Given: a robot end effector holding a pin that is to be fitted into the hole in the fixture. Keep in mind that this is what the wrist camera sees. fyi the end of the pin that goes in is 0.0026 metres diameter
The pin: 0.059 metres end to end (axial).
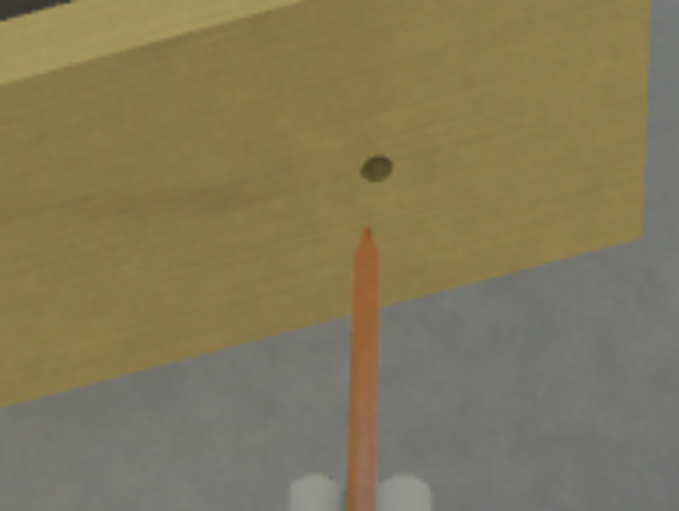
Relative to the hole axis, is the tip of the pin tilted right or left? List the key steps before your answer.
Tip at (367, 226)
30 mm back along its center line: (361, 486)
If it were straight, that would be at (434, 480)
The difference has a component of 71.4 px left
At about 11.63 px/mm, that's 71.4 / 11.63 = 6.1 mm
Its tail end leans asin(6.1 / 30) = 12° that way, so its tip points right
=> Right

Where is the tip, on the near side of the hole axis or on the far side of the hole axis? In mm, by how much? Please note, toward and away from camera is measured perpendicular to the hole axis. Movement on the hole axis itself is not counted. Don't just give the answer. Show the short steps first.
Tip at (367, 226), hole at (377, 169)
Gap along the axis ≈ 5.2 mm
Pushed straight in, it lands at (357, 188)
Its miss has a component of 12.6 px to the far side
Scale that way ≈ 7.73 px/mm
Offset = 12.6 / 7.73 = 1.6 mm
=> 1.6 mm to the far side

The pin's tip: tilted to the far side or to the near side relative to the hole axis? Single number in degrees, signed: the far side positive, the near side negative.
2
